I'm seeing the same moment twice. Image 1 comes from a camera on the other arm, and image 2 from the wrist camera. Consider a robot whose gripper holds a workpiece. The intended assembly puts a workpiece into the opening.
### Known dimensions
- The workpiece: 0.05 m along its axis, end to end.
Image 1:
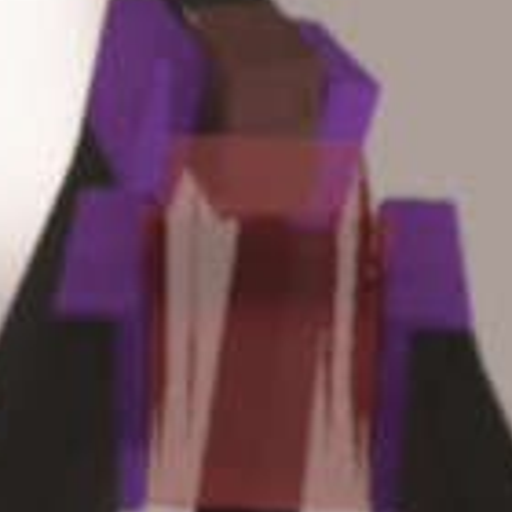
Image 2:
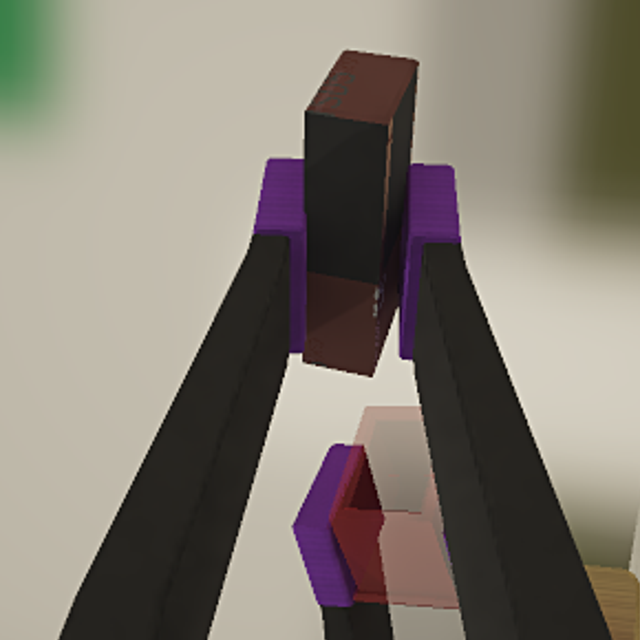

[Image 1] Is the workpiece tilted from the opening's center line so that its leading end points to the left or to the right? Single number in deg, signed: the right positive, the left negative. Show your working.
Leading end at (272, 141)
50 mm back along its center line: (173, 10)
If it were straight, that would be at (270, 24)
The difference has a component of 96.9 px to the left
At about 6.69 px/mm, that's 96.9 / 6.69 = 14.5 mm
Its tail end leans asin(14.5 / 50) = 17° that way, so its leading end points to the right
Final answer: 17
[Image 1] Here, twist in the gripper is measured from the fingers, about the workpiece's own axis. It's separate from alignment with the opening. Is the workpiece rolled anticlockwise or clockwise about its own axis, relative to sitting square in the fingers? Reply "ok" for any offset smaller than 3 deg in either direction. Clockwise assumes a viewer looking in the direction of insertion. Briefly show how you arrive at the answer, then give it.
Across its leading end, its midline runs from (229, 145) to (314, 138)
Square in the fingers, that would run from (230, 136) to (313, 147)
So it's rolled about 13° clockwise
Final answer: clockwise
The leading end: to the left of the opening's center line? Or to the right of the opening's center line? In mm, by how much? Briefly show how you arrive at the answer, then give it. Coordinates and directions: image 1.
Leading end at (272, 141), opening at (261, 262)
Gap along the axis ≈ 30.1 mm
Pushed straight in, it lands at (273, 241)
Its miss has a component of 12.0 px to the right
Scale that way ≈ 9.32 px/mm
Offset = 12.0 / 9.32 = 1.3 mm
Final answer: 1.3 mm right
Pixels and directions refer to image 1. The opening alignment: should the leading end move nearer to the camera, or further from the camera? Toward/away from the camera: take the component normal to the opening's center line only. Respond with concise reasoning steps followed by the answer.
Image 1: leading end at (272, 141), opening at (261, 262)
Image 2: leading end at (352, 334), opening at (395, 459)
Let g be the gap along the axis, d the offset away from image 1's camera, and s the offset to the right in image 1
s ≈ 1.3 mm
In image 1 it looks 14.9 mm out along the axis: 0.42 g - 0.91 d + 0.01 s = 14.9
In image 2 it looks 23.2 mm out along the axis: 0.7 g - 0.62 d + 0.34 s = 23.2
Solving: g = 30.5 mm, d = -2.3 mm
Final answer: further
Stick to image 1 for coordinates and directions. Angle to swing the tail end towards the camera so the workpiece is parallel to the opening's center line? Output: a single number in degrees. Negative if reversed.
-4
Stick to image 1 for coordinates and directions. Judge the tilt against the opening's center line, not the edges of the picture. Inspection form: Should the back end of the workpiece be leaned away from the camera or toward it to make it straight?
The back end should be leaned 4° away from the camera.
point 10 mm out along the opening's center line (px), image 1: (261, 225)
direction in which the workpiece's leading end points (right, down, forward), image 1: [0.25, 0.47, -0.85]
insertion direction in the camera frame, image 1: [-0.04, 0.43, -0.90]
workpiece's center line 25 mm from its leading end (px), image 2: (357, 220)
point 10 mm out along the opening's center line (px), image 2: (383, 423)
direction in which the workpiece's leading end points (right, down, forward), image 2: [-0.01, 0.81, 0.59]
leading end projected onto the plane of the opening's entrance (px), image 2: (392, 449)
